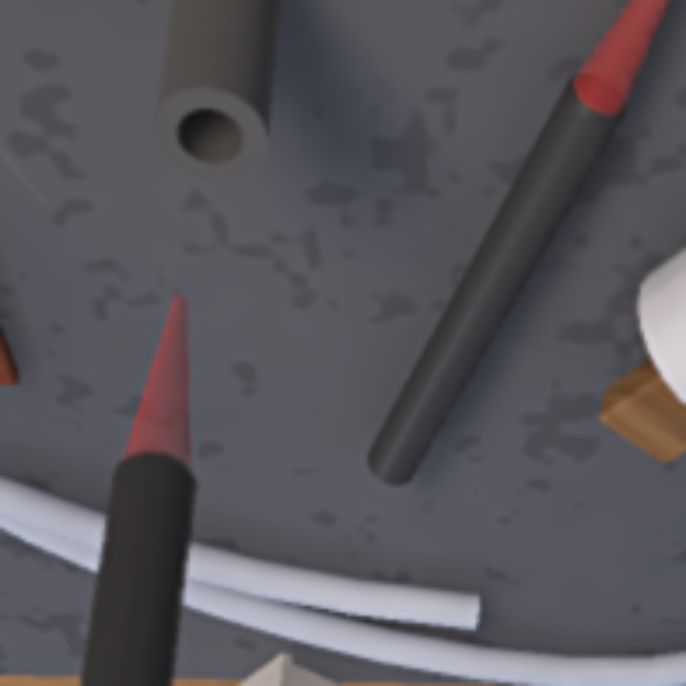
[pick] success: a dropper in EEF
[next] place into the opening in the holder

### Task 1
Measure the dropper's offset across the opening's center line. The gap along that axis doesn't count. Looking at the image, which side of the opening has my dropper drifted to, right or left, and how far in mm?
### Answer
Left, 1 mm

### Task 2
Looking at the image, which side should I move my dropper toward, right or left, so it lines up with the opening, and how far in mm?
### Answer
Right, 1 mm

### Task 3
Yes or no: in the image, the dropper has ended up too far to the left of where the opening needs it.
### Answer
Yes

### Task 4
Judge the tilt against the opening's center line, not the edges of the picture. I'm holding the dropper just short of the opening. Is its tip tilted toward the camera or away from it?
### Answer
Away from the camera.

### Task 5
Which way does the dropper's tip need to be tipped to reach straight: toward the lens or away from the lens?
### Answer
Toward the lens, by 8°.

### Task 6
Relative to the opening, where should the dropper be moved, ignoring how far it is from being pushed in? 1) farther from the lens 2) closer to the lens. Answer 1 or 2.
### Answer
2

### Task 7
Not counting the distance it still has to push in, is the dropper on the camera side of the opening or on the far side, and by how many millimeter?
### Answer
On the far side, 1 mm.

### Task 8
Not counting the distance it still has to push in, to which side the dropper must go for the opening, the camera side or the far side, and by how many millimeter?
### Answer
To the camera side, 1 mm.
